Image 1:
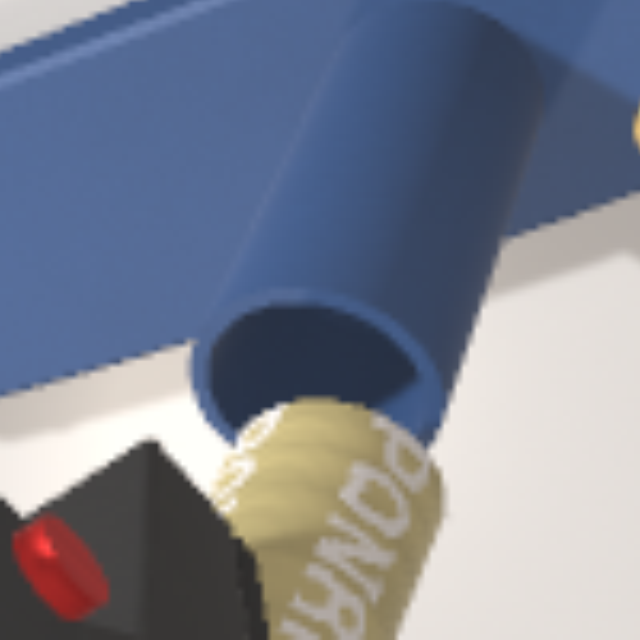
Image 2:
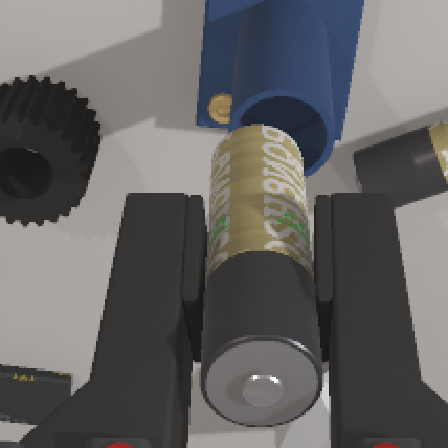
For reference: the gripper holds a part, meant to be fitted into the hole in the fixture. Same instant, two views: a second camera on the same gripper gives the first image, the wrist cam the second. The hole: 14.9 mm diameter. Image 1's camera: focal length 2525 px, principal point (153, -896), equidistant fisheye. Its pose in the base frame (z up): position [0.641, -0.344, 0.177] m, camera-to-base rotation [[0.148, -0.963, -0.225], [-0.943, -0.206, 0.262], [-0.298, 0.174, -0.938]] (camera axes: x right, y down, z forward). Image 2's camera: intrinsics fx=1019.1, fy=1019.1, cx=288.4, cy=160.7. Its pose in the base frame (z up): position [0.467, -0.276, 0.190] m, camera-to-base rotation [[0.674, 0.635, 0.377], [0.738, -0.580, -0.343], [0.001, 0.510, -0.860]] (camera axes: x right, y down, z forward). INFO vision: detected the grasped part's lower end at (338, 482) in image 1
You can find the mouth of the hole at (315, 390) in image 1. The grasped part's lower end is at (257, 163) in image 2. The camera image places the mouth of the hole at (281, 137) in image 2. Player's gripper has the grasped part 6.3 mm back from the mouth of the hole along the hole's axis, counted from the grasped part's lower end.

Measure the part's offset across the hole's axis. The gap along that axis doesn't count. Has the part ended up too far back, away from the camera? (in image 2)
Yes
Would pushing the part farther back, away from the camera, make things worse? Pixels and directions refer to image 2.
Yes
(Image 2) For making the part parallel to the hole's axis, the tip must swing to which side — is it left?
No
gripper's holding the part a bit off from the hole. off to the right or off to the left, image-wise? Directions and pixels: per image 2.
to the left
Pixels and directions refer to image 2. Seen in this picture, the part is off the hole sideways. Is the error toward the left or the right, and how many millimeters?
Toward the left, 3.7 mm
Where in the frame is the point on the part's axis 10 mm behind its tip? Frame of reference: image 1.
(295, 577)
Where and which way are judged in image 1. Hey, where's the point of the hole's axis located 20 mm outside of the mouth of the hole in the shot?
(232, 584)
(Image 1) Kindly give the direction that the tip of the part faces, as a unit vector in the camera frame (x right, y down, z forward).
[0.32, -0.14, 0.94]
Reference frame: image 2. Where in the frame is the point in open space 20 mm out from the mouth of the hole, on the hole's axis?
(280, 204)
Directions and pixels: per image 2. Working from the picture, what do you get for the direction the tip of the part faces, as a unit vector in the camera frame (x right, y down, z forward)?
[-0.04, -0.51, 0.86]
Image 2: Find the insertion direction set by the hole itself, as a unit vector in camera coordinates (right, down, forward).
[0.00, -0.51, 0.86]
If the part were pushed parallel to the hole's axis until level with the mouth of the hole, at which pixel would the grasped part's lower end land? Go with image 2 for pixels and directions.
(258, 143)
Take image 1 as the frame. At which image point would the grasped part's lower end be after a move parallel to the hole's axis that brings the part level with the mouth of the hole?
(361, 423)
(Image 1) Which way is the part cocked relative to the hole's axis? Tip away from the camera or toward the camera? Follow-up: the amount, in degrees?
Away, 1°
